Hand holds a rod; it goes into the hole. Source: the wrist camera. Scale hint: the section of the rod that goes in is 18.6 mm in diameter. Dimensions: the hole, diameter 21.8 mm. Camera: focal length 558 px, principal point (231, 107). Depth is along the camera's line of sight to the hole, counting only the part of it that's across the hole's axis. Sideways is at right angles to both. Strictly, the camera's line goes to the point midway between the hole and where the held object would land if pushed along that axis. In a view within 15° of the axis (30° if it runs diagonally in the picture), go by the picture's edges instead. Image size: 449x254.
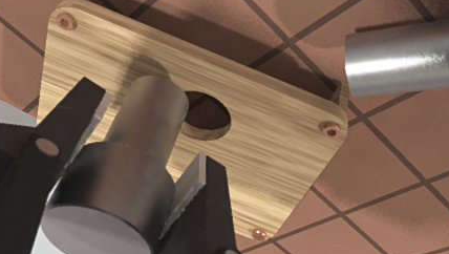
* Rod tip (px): (159, 99)
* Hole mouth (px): (198, 116)
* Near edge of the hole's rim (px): (209, 94)
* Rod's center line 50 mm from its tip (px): (96, 239)
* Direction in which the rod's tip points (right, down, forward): [0.21, -0.69, 0.70]
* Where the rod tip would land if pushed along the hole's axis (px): (165, 85)
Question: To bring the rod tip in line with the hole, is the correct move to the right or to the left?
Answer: Right
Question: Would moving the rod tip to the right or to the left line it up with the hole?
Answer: Right
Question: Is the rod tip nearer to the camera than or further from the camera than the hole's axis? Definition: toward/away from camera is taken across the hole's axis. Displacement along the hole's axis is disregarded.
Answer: Nearer
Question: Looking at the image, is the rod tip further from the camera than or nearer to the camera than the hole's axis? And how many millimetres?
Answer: Nearer, 7.3 mm
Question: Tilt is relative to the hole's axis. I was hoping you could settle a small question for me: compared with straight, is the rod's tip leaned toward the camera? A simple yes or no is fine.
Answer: Yes
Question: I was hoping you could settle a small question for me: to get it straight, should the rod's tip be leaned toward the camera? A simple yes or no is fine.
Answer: No
